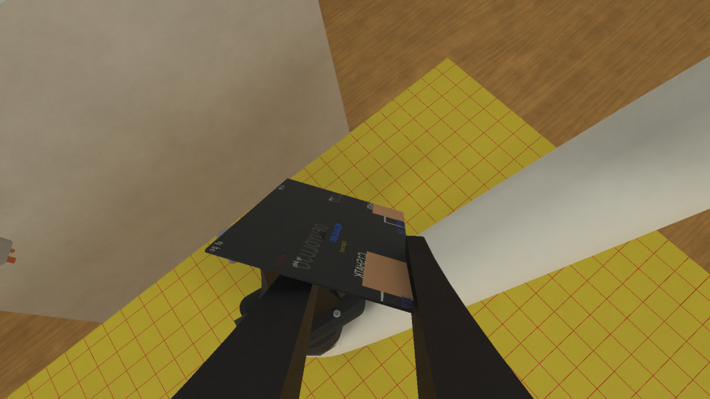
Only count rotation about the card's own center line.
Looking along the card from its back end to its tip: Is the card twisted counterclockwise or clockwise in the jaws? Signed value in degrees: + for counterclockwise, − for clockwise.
-14
